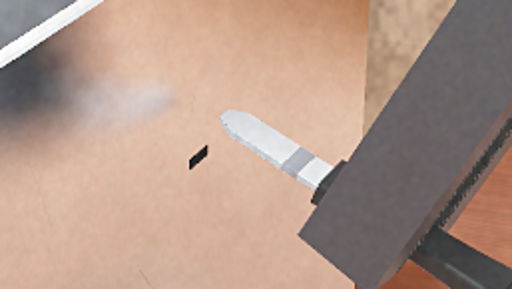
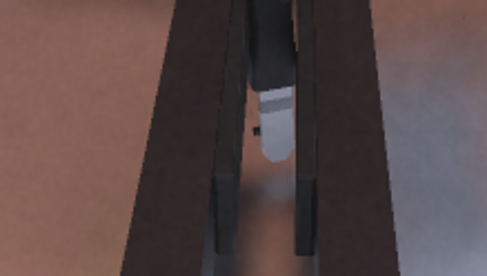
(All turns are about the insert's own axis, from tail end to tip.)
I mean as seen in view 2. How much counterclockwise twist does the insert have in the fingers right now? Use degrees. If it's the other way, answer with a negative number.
+15

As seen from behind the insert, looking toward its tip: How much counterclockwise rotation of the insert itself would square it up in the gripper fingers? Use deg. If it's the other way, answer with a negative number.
-15

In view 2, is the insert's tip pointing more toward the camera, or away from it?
Away
